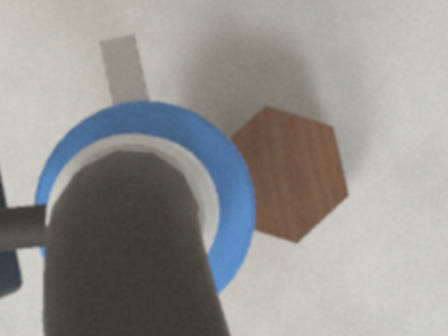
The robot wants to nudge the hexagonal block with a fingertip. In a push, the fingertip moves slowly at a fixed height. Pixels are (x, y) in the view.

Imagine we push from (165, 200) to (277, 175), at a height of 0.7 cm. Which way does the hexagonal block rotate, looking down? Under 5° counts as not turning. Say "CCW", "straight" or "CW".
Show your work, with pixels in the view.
In the view, it goes mostly right.
The center of mass is at (280, 173).
The push's line passes through the center of mass.
Pushing right, through the center of mass, slides it with almost no turn.
Answer: straight
